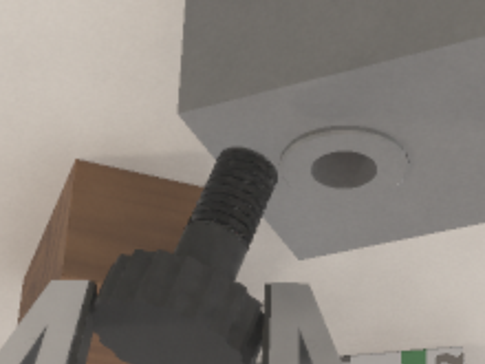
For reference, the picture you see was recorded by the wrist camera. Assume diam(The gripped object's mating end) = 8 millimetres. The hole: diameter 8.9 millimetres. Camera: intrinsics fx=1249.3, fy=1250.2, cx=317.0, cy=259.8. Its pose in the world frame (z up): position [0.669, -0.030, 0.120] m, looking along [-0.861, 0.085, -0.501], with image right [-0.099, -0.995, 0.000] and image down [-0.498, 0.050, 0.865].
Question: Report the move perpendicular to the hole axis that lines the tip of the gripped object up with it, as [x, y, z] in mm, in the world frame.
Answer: [-12.7, -10.6, 0.0]

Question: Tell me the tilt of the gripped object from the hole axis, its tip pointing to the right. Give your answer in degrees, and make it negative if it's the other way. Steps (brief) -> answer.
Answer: Tip at x=249, y=166
20 mm back along its center line: x=189, y=301
If it were straight, that would be at x=244, y=312
The difference has a component of 55.3 px to the left
At about 8.83 px/mm, that's 55.3 / 8.83 = 6.3 mm
Its tail end leans asin(6.3 / 20) = 18° that way, so its tip points to the right
Answer: +18

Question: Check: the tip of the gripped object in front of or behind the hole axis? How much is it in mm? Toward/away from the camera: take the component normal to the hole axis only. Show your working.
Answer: Tip at x=249, y=166, hole at x=344, y=170
Gap along the axis ≈ 7.3 mm
Pushed straight in, it lands at x=250, y=117
Its miss has a component of 51.5 px toward the viewer
Scale that way ≈ 4.53 px/mm
Offset = 51.5 / 4.53 = 11.4 mm
Answer: 11.4 mm in front

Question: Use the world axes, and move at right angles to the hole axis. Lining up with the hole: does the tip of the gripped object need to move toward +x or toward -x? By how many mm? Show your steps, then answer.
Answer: Move to the right ≈ 12.0 mm, along [-0.12, -0.99, 0.00]
Move away from the viewer ≈ 11.4 mm, along [-0.99, 0.12, 0.00]
x: 12.0 × -0.12 + 11.4 × -0.99 = -12.7 mm
Answer: 12.7 mm -x

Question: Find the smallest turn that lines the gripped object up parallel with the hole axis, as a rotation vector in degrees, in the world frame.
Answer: [18, -4, 0]
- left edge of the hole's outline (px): x=310, y=170
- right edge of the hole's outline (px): x=377, y=170
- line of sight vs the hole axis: 56°
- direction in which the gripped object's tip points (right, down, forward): [0.31, -0.80, 0.51]
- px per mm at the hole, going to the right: 7.5
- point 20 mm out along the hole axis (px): x=345, y=303
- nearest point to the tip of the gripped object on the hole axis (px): x=344, y=216
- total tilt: 18°
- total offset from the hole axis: 16.6 mm
